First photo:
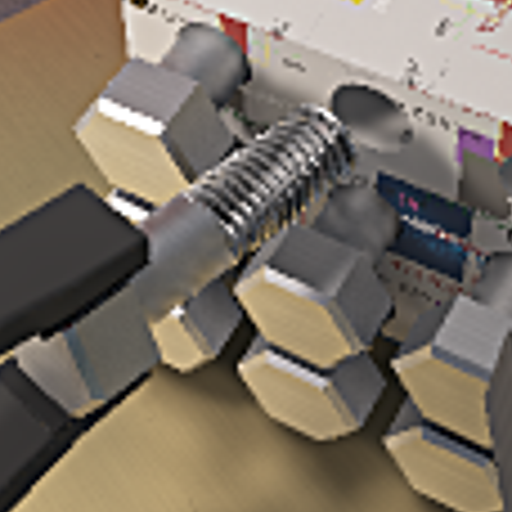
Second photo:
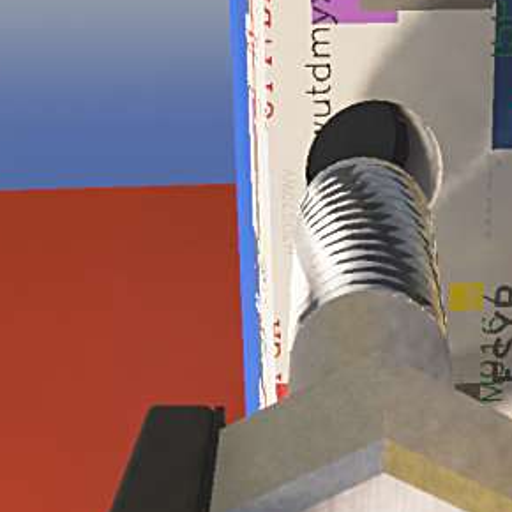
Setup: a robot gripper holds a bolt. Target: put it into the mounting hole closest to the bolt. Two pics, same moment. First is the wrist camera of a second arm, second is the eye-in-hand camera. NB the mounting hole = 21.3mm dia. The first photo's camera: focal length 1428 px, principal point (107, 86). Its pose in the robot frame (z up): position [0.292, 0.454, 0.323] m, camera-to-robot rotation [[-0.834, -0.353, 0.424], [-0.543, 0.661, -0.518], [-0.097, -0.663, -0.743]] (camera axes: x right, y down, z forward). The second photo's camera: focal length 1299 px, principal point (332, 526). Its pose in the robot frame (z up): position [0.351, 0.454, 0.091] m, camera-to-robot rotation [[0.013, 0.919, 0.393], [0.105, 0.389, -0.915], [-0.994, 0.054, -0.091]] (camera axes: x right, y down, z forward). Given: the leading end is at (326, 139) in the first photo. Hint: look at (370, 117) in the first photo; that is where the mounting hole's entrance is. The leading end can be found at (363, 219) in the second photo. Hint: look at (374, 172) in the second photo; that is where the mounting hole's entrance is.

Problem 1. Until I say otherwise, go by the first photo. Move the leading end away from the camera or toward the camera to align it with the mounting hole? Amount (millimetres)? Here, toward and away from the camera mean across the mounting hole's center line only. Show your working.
Leading end at (326, 139), mounting hole at (370, 117)
Gap along the axis ≈ 13.2 mm
Pushed straight in, it lands at (352, 101)
Its miss has a component of 4.2 px toward the camera
Scale that way ≈ 2.54 px/mm
Offset = 4.2 / 2.54 = 1.7 mm
Answer: Away, 1.7 mm

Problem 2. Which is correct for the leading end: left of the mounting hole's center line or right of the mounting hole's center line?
Left

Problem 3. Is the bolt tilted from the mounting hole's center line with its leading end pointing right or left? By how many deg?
Right, 16°

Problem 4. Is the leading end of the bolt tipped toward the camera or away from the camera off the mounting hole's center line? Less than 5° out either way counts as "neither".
neither
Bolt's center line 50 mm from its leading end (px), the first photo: (169, 255)
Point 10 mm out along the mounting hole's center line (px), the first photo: (351, 146)
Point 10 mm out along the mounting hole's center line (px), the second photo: (383, 181)
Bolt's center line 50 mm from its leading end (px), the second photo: (371, 403)
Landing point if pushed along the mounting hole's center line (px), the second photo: (352, 204)

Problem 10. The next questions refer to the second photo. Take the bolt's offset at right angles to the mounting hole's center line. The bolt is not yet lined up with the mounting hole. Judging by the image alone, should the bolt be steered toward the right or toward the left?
Toward the right

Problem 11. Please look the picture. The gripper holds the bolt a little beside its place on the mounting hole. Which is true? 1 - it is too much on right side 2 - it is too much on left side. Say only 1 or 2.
2
